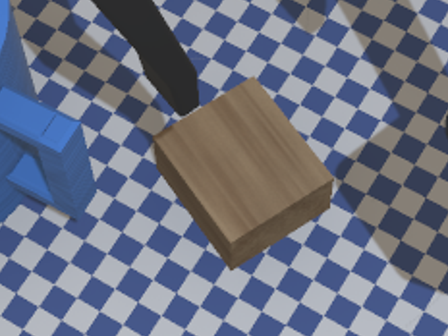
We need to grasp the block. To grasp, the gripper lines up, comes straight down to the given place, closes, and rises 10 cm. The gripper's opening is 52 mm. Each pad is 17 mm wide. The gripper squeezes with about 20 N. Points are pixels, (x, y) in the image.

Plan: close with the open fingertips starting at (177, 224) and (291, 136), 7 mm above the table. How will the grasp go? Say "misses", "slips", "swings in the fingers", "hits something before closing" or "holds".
holds
